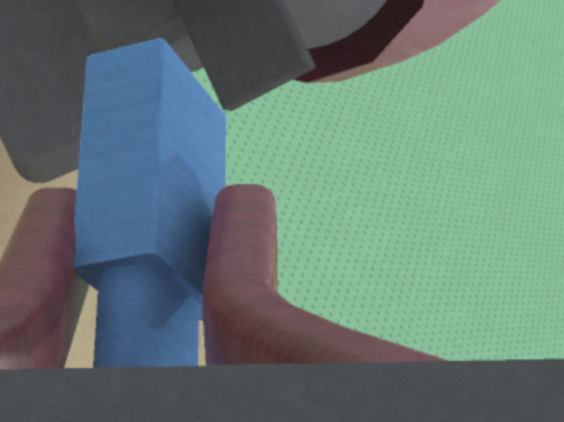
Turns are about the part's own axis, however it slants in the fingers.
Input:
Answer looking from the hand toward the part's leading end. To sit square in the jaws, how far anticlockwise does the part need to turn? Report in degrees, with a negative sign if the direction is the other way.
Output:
-20
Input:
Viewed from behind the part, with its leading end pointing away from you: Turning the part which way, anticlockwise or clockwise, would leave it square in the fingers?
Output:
clockwise
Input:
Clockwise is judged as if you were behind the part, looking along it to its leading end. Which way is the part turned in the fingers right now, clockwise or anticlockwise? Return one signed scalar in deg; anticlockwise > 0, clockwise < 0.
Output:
+20
